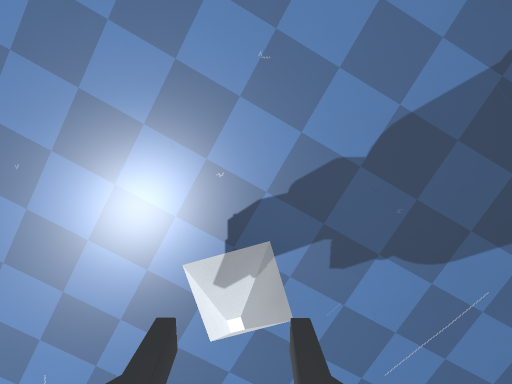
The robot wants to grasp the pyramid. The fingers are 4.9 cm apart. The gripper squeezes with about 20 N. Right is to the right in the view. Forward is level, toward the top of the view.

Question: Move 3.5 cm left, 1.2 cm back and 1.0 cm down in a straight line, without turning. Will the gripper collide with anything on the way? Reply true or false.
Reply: false
